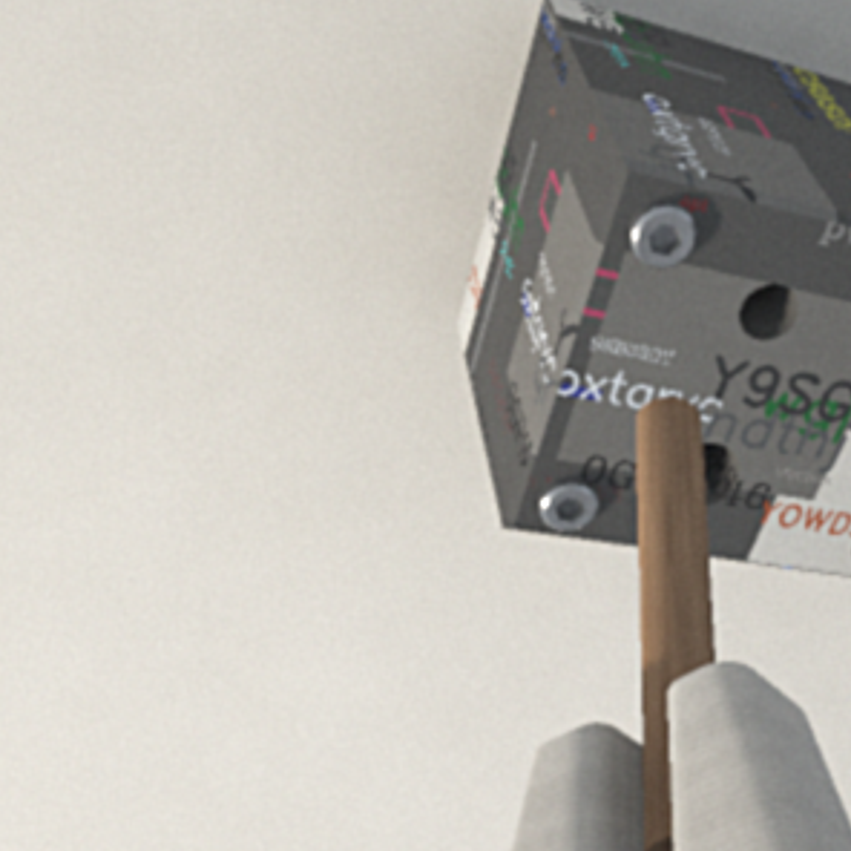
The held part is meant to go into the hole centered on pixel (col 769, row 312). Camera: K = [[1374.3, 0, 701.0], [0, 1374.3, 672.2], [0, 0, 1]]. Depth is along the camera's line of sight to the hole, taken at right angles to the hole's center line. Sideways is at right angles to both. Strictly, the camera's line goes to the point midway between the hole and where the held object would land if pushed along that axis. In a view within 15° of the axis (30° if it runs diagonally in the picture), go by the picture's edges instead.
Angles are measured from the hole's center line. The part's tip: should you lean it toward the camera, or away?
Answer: away
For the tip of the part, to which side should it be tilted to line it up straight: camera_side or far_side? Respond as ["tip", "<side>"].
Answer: ["tip", "far_side"]
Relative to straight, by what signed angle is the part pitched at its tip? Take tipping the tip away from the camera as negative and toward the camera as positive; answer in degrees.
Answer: +4°
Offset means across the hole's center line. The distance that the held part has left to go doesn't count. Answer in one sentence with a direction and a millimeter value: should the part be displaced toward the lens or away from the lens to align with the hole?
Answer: It should be displaced 6.5 mm away from the lens.
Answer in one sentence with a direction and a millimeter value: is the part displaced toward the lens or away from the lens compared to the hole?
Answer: It is displaced 6.5 mm toward the lens.
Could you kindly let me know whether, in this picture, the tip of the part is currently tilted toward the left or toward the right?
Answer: The tip is tilted toward the right.
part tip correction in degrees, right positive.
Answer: -14
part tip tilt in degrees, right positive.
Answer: 14
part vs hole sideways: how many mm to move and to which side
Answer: 12.5 mm, right
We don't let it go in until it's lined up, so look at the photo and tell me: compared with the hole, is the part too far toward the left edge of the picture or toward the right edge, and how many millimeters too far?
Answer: Toward the left edge, 12.5 mm
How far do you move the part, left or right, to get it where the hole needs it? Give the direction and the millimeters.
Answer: 12.5 mm right
